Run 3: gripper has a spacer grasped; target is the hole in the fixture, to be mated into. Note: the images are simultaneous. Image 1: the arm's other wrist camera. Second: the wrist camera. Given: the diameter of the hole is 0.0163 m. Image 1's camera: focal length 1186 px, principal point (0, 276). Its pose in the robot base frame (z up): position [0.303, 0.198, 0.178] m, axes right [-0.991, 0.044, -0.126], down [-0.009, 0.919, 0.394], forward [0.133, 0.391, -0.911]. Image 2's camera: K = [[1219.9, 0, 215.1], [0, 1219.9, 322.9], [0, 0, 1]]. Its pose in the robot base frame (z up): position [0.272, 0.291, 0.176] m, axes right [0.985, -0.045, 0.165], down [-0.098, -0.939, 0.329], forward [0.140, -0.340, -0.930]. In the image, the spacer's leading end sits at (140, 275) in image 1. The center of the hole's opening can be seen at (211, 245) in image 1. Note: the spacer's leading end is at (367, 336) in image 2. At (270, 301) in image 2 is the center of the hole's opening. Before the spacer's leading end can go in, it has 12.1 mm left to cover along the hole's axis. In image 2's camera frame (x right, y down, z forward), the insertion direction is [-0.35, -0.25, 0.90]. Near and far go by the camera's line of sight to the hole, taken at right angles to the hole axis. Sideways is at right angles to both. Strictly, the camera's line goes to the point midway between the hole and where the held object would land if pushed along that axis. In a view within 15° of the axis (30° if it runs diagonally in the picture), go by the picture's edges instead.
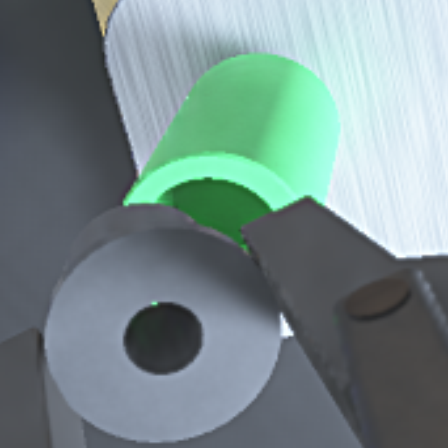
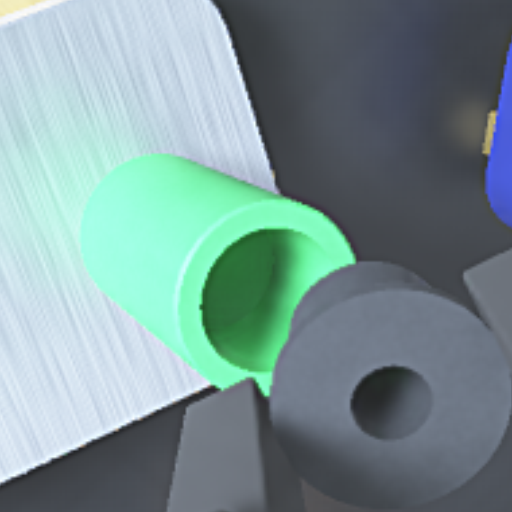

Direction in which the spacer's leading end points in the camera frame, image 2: [-0.02, -0.37, 0.93]
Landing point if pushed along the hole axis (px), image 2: (316, 307)
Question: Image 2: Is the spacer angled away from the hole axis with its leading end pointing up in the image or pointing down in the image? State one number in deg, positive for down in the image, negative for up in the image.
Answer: -15
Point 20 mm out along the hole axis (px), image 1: (177, 329)
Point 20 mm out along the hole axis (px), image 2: (354, 351)
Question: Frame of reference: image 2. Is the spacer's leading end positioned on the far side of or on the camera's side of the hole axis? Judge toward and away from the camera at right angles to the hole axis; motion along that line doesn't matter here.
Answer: Far side
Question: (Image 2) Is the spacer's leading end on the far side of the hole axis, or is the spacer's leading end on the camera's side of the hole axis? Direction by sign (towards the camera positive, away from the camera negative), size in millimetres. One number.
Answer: -5.3
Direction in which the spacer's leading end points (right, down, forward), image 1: [-0.02, -0.37, 0.93]
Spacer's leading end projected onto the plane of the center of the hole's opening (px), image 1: (164, 228)
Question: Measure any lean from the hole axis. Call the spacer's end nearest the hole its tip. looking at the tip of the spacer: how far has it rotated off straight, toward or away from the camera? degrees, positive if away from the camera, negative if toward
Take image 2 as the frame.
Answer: +14°
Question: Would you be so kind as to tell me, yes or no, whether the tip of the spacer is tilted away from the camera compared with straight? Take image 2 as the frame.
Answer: Yes
